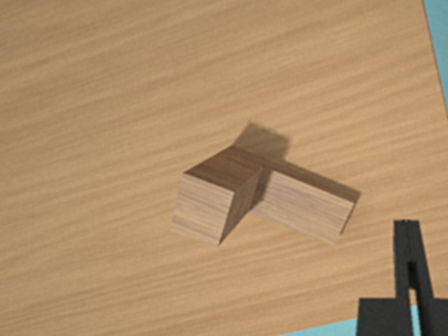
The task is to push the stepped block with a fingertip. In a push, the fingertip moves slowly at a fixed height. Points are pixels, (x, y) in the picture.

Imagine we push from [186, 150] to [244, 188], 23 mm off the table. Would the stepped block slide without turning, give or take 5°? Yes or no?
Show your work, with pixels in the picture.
In the picture, it goes mostly right.
The center of mass is at [255, 196].
The push's line passes through the center of mass.
Pushing right, through the center of mass, slides it with almost no turn.
Answer: Yes
